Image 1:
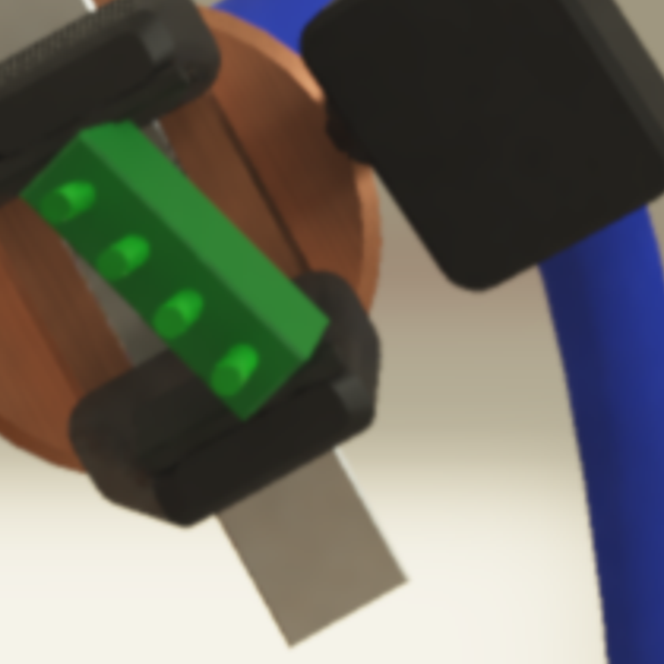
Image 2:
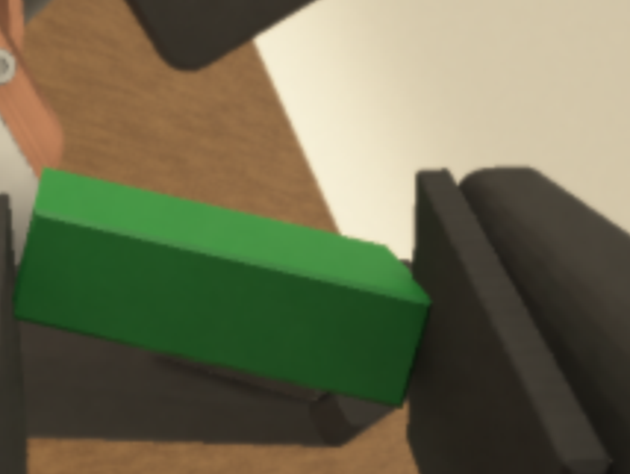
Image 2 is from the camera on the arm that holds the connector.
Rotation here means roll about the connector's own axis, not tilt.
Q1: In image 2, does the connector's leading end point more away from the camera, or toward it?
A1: Away
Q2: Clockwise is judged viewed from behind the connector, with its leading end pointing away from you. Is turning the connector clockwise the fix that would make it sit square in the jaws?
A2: No
